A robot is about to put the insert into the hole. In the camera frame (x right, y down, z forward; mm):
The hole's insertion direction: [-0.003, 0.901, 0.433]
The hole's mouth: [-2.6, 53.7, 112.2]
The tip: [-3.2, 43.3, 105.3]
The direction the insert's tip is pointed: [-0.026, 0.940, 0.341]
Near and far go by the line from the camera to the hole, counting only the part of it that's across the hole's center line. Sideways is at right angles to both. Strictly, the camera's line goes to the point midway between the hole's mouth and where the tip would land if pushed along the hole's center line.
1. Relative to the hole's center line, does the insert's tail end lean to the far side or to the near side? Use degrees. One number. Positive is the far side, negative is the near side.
6
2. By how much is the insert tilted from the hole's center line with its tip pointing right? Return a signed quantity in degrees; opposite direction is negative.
-2
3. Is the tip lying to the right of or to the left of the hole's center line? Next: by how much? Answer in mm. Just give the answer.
1 mm left
